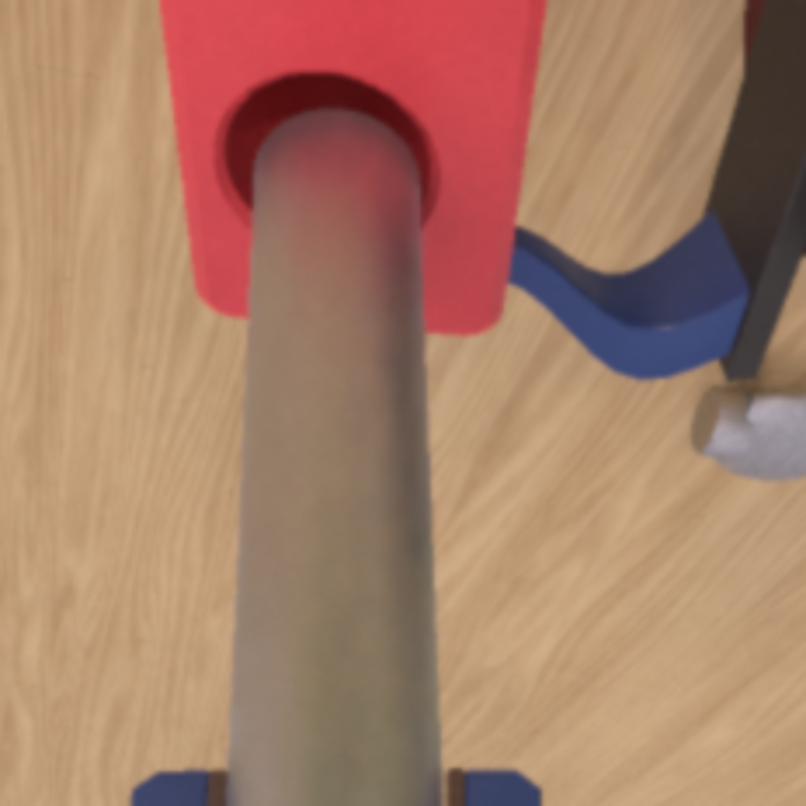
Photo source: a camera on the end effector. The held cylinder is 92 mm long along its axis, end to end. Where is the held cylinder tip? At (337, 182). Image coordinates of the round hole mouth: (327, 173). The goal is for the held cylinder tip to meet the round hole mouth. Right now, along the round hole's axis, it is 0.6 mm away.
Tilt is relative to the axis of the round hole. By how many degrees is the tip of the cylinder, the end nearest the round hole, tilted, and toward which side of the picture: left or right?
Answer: 3° to the left
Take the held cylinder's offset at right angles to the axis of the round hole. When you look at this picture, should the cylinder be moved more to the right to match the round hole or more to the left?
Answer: left
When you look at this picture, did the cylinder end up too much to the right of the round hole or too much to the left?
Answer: right
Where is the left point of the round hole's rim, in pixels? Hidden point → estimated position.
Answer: (223, 157)
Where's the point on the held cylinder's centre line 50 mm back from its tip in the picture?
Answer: (336, 511)
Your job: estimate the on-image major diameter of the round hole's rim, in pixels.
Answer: 210 px
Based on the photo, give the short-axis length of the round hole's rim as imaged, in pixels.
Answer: 171 px
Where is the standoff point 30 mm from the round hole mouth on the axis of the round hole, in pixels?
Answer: (312, 358)
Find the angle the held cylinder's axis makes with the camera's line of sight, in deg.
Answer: 39 degrees
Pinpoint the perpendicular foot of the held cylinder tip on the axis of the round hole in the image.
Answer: (327, 176)
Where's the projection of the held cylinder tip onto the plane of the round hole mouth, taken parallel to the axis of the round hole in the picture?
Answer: (337, 178)
